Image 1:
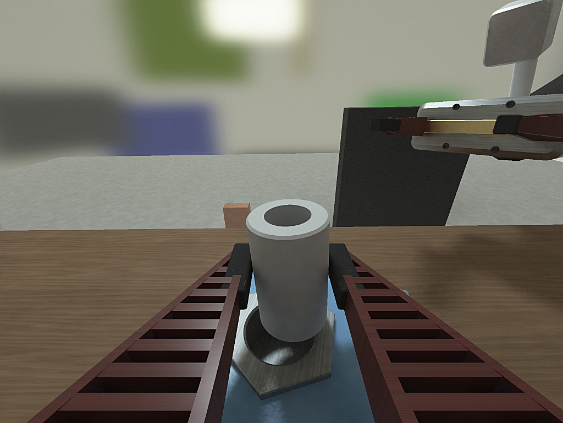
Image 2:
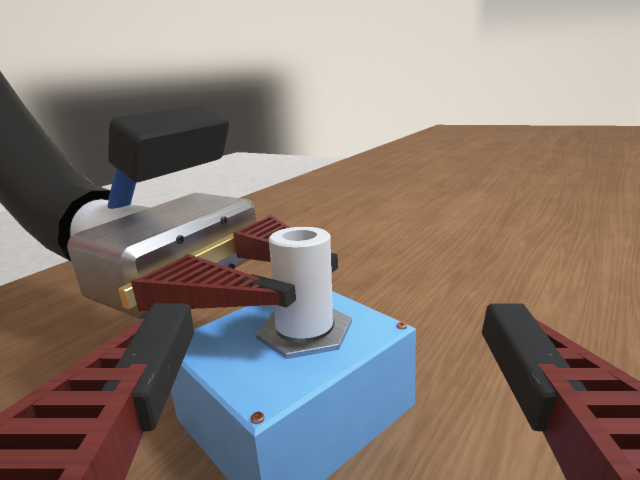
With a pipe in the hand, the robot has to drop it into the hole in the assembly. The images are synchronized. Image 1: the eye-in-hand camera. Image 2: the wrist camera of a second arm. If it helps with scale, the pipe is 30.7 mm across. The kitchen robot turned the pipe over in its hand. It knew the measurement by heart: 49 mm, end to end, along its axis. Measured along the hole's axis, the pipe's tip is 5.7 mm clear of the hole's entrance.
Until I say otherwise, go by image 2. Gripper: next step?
Tilt the pipe's rear end 2° closer to the camera, pivoting on its tip. Move the pipe 7.4 mm farther from the camera. Then push it straight in.
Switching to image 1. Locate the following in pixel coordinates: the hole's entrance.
[280, 327]
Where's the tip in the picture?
[293, 310]
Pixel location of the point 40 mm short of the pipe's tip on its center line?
[288, 236]
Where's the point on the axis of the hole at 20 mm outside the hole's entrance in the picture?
[279, 294]
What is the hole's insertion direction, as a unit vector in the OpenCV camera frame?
[0.02, 0.90, 0.44]
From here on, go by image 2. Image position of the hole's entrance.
[304, 324]
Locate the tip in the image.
[304, 323]
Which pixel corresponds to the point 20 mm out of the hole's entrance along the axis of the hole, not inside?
[301, 292]
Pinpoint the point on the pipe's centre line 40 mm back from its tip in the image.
[300, 252]
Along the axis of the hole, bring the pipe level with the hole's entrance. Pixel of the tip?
[304, 332]
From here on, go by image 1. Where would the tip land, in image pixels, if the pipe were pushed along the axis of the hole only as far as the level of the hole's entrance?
[292, 318]
